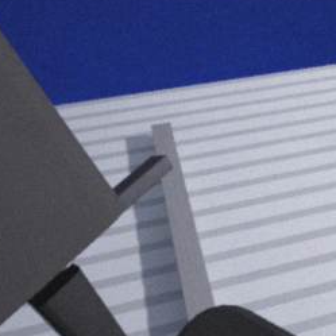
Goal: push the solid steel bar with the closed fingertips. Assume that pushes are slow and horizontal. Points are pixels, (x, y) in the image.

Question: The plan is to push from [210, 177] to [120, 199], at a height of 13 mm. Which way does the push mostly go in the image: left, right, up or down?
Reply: left

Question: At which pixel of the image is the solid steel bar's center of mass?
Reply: [179, 213]

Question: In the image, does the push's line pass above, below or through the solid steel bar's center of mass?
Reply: Above it

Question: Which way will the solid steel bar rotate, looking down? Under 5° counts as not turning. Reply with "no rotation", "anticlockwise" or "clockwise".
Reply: anticlockwise
